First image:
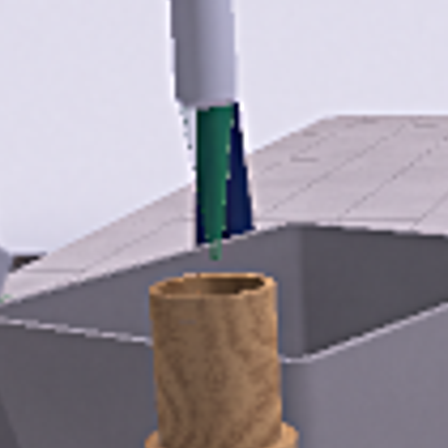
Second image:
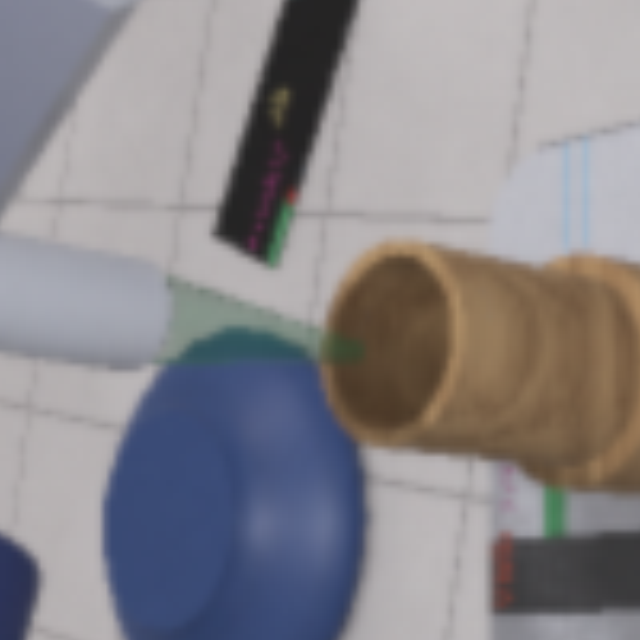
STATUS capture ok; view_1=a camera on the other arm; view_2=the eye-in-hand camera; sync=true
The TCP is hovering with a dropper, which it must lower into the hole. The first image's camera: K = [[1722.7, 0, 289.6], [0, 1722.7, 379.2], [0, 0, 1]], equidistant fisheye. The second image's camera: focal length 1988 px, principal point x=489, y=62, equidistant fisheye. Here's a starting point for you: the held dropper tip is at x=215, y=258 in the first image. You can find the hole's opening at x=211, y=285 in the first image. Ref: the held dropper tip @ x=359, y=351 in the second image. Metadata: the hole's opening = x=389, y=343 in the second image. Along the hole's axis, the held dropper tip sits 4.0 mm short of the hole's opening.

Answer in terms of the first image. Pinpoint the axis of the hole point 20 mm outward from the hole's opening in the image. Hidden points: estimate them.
x=203, y=139
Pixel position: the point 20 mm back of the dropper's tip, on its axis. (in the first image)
x=207, y=110
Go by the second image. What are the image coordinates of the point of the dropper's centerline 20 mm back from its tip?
x=154, y=318
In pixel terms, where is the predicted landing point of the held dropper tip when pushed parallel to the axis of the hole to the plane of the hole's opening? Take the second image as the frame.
x=396, y=357
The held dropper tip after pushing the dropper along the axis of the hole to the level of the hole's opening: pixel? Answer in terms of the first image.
x=217, y=287
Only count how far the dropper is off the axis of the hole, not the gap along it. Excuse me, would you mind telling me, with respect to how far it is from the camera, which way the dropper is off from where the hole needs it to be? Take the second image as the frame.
Too near the camera
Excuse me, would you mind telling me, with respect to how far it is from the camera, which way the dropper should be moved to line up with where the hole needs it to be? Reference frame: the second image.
Farther from the camera
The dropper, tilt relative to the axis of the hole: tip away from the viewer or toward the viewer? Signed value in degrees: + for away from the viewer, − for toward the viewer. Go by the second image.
0
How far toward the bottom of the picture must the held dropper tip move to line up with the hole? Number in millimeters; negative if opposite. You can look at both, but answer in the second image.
-1.0
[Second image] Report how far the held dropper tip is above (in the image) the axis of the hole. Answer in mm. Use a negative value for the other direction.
-1.0
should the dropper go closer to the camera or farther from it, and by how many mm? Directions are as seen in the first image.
farther from the camera, 1.3 mm
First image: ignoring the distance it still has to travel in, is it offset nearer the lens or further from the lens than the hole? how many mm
nearer the lens, 1.3 mm
